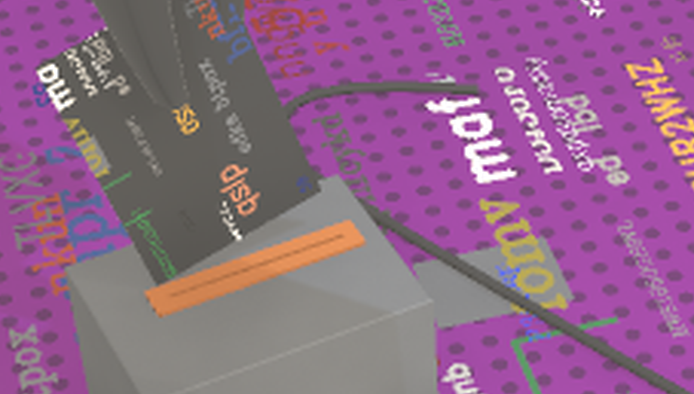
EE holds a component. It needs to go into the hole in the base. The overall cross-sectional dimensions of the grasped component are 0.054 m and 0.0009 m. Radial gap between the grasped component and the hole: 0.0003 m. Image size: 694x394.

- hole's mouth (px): (256, 266)
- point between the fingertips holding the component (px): (200, 80)
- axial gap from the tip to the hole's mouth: 7 mm
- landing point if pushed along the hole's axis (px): (242, 256)
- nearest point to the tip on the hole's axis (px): (254, 247)
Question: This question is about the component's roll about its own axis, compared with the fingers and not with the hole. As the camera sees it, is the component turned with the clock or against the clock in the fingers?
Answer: with
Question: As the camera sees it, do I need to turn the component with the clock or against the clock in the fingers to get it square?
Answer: against
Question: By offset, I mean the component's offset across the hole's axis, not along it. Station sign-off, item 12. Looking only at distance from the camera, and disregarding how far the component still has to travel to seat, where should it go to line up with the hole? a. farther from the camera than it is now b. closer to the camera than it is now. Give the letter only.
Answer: b
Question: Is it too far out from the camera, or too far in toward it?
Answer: Too far out from the camera, 5 mm.
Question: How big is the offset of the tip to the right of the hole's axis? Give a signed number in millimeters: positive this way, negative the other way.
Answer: -4
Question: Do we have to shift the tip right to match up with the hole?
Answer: yes
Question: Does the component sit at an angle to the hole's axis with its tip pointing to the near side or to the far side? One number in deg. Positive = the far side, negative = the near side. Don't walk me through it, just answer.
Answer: 3
